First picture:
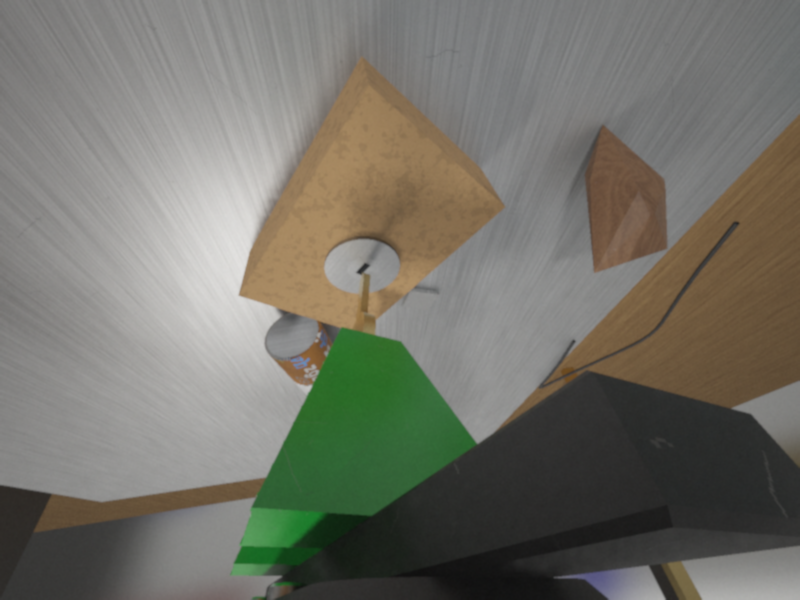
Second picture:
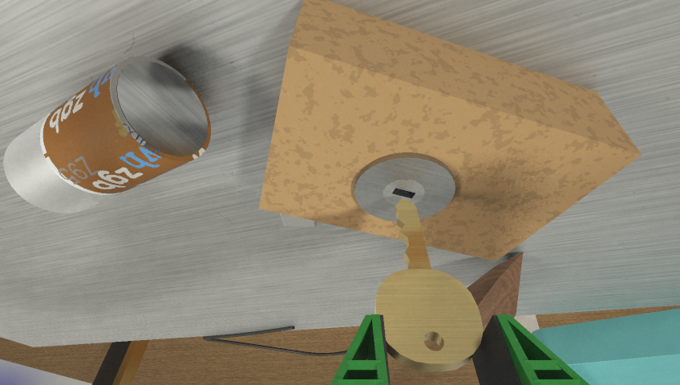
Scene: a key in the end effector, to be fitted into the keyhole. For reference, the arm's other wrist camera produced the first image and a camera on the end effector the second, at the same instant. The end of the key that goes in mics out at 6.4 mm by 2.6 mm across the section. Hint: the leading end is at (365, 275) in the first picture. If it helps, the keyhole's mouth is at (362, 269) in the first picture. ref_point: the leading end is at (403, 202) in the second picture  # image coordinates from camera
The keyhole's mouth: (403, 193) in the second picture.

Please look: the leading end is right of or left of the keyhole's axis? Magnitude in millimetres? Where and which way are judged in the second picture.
left, 0.4 mm
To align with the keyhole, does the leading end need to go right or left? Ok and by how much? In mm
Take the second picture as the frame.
right, 0.4 mm
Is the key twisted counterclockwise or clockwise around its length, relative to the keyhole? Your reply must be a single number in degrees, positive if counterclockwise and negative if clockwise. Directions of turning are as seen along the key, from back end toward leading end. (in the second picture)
17
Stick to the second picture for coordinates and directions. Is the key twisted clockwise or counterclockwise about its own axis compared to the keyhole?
counterclockwise
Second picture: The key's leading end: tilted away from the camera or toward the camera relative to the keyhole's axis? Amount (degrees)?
away, 8°
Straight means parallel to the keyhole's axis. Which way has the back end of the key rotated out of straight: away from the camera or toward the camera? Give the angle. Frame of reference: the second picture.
Toward the camera, 8°
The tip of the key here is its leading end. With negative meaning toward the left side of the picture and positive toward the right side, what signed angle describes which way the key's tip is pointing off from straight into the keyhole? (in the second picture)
-5°
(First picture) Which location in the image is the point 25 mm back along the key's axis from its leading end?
(360, 322)
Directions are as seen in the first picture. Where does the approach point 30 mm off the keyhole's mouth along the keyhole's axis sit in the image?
(368, 331)
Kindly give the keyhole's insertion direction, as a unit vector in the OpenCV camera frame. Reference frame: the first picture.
[-0.14, -0.77, 0.63]
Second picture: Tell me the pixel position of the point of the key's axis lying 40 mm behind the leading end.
(429, 330)
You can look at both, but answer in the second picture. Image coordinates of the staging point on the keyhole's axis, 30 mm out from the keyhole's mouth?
(410, 286)
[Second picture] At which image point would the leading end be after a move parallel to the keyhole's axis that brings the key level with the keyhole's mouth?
(402, 194)
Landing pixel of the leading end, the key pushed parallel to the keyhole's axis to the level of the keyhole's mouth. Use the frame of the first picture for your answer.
(364, 269)
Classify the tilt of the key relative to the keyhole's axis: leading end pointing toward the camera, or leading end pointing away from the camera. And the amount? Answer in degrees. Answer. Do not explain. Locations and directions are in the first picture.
away, 7°
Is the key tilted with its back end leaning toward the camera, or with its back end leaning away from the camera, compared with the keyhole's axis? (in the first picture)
toward
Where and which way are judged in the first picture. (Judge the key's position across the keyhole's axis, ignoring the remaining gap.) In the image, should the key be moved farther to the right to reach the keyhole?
No
